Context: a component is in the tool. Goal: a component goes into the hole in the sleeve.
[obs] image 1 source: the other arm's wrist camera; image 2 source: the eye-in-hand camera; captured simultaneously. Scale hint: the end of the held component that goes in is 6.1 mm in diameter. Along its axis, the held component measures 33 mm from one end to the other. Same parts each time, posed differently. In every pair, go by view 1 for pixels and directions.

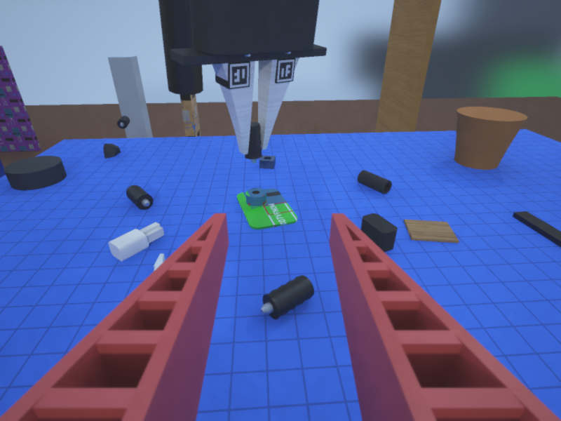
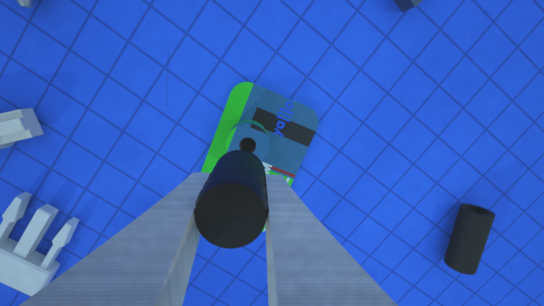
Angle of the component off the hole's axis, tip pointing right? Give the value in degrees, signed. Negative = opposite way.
2
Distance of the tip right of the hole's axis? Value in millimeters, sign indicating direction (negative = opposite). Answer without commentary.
-0.7

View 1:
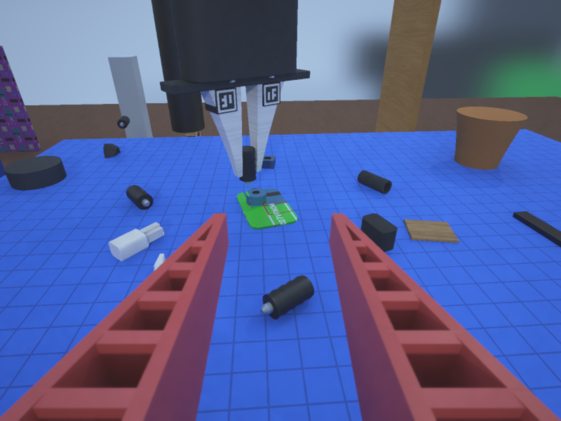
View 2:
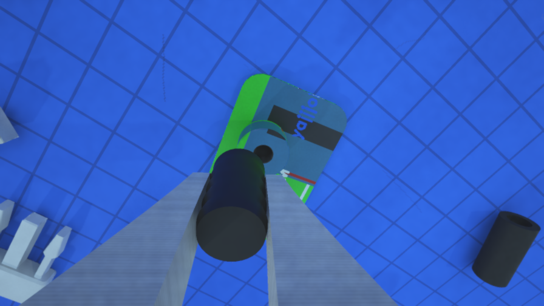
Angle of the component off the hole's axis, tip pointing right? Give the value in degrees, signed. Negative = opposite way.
-1
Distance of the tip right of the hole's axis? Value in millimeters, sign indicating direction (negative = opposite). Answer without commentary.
-6.7

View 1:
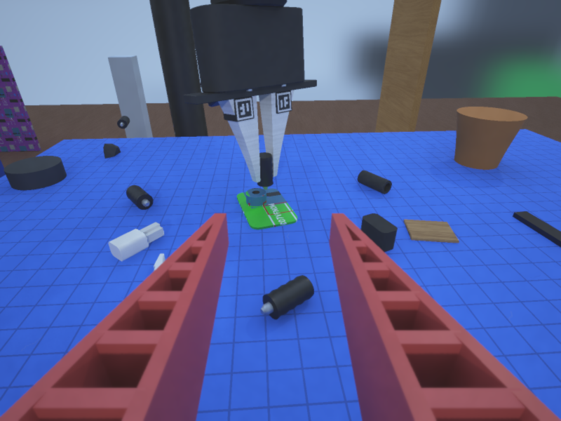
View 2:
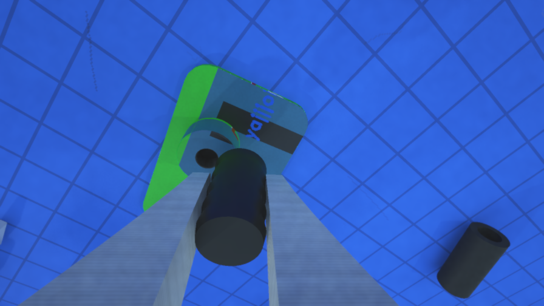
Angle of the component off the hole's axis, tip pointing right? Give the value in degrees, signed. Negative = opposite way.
1
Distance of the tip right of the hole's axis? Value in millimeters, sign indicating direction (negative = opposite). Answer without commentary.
8.9

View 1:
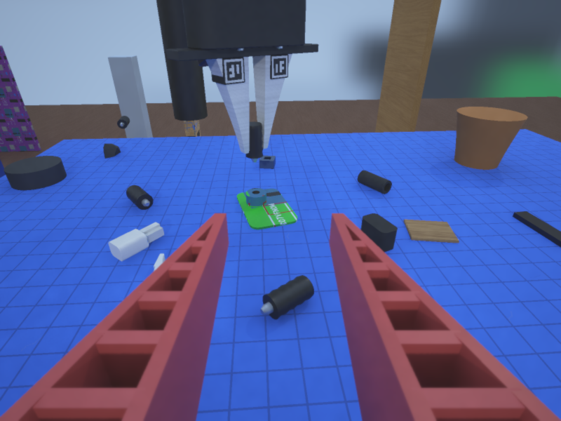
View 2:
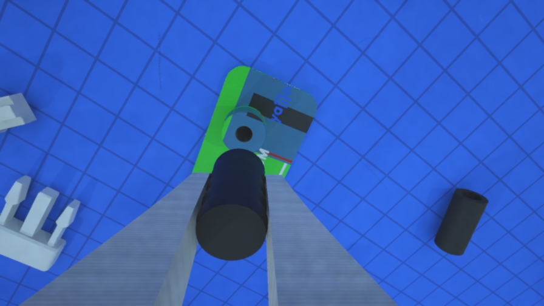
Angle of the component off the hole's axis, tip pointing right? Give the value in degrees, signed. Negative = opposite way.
0
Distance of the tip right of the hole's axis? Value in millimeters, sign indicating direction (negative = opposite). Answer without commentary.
0.0

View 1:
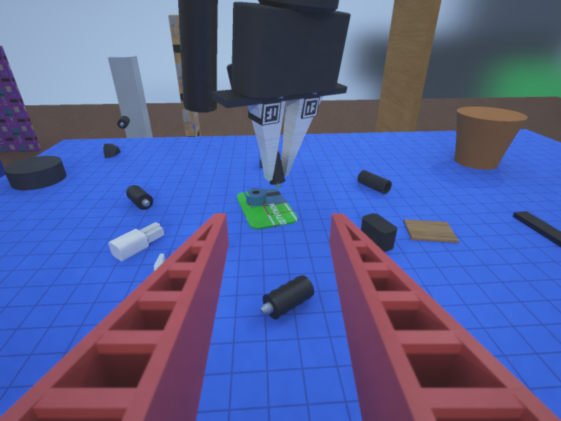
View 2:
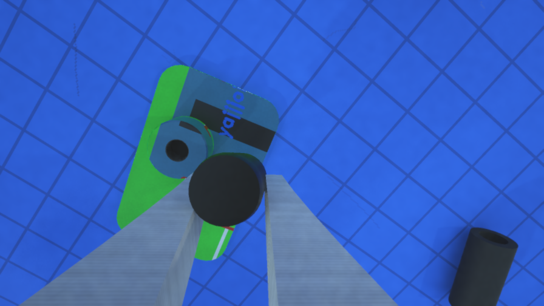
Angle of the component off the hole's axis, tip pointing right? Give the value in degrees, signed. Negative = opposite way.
11
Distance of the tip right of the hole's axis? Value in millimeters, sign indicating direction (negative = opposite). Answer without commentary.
21.2

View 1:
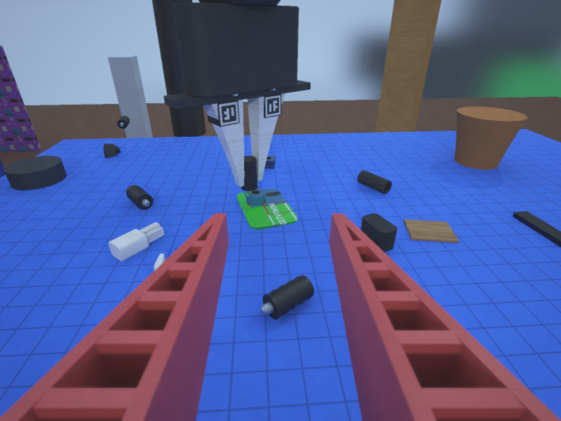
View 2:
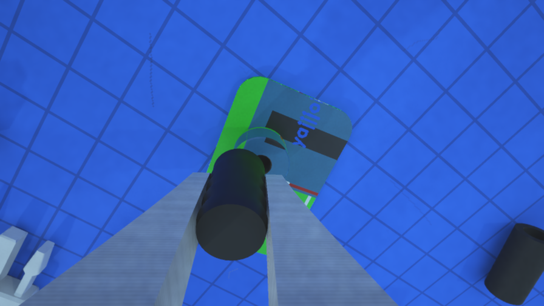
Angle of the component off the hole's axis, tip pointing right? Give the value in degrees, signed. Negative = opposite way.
0
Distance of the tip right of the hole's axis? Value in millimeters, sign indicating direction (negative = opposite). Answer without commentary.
-5.7
